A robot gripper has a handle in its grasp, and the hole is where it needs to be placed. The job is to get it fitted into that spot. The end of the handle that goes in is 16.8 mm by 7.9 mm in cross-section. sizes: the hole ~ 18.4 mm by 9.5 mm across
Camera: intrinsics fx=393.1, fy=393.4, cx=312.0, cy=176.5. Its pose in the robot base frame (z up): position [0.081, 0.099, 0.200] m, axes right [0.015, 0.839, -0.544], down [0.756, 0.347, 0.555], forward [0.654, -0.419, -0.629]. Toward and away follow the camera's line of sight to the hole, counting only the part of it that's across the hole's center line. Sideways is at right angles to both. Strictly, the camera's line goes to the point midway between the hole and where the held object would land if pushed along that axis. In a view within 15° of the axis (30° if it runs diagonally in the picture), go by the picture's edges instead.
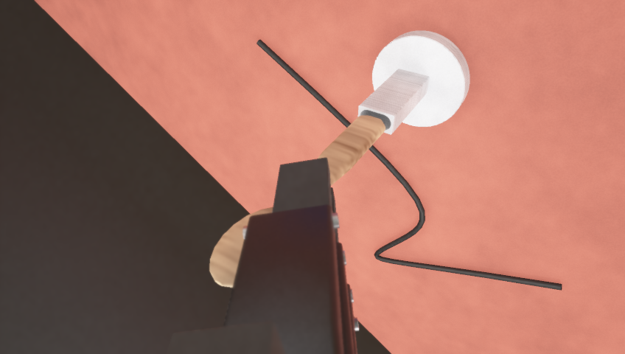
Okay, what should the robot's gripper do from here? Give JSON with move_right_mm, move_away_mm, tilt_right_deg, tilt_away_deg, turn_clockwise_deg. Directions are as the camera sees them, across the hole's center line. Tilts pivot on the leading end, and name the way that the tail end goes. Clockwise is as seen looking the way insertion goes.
{"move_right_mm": 0.0, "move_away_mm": 0.0, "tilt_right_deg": 0, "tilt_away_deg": 0, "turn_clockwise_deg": 0}

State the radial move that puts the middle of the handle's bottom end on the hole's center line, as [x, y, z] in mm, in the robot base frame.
[0.0, 0.0, 0.0]

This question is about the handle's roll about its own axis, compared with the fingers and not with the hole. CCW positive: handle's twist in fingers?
-12°

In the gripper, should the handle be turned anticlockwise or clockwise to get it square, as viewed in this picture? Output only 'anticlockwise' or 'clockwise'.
anticlockwise

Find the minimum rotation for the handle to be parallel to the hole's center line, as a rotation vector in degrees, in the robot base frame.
[0, 0, 0]
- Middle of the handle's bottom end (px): x=374, y=120
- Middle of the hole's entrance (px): x=375, y=119
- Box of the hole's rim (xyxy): [360, 109, 390, 129]
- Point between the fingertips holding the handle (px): x=308, y=183
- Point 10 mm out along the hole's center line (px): x=366, y=128
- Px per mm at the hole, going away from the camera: 1.5
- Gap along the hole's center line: 1.2 mm
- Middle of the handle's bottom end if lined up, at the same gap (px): x=374, y=120
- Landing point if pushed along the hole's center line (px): x=375, y=119
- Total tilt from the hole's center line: 0°
